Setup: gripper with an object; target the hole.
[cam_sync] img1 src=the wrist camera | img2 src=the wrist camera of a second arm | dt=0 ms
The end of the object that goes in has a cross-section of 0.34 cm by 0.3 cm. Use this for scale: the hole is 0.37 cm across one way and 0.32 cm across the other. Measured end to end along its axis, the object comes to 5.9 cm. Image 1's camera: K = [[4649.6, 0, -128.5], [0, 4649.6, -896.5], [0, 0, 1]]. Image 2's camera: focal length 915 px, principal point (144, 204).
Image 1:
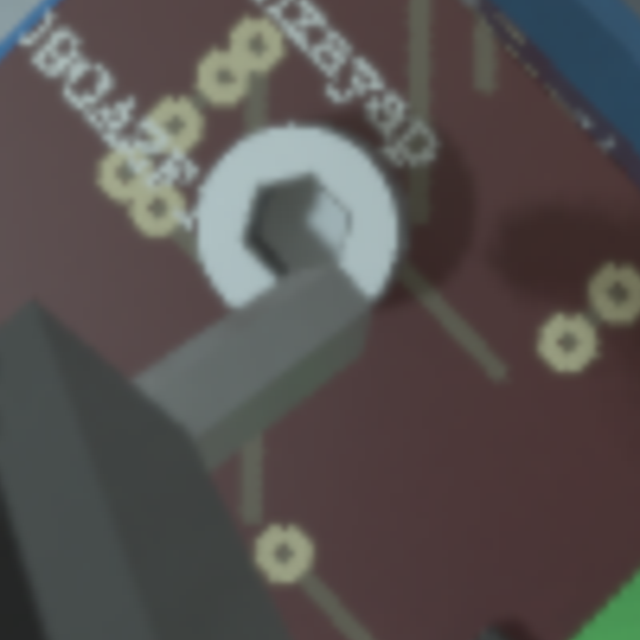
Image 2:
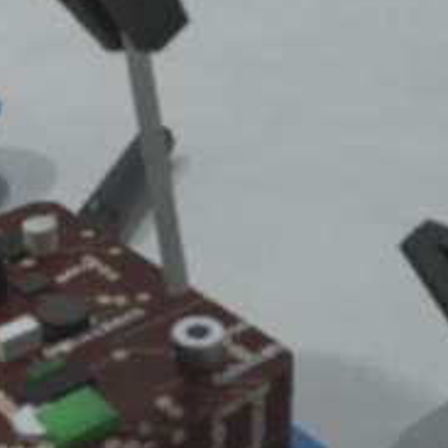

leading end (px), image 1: (327, 311)
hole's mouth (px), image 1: (296, 228)
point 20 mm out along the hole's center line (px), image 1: (217, 255)
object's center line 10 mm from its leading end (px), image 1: (237, 377)
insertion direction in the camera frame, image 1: [0.21, 0.19, 0.96]
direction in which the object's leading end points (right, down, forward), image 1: [0.37, 0.04, 0.93]
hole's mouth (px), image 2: (198, 331)
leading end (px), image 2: (178, 290)
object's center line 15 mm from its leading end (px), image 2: (159, 180)
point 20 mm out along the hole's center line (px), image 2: (194, 198)
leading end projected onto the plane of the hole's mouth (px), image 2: (179, 338)
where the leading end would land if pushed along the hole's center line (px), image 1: (352, 299)
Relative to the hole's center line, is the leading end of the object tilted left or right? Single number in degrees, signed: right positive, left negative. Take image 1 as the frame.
10
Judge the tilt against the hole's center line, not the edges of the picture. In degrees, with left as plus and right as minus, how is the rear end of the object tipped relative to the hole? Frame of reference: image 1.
+10°
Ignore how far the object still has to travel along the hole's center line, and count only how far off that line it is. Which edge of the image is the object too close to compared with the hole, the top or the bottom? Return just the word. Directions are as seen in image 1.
bottom
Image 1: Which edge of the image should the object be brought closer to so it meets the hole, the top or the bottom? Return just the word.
top
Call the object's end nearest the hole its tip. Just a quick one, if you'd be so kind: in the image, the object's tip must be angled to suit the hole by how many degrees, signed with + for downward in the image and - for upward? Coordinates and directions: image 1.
+8°
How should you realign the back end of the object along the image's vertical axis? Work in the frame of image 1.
Tilt it up
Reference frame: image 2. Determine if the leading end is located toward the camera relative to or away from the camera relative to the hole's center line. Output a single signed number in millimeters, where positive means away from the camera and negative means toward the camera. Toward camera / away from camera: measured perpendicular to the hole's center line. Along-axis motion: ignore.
-2
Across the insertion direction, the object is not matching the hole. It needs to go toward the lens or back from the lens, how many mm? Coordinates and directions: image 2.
Back from the lens, 2 mm.
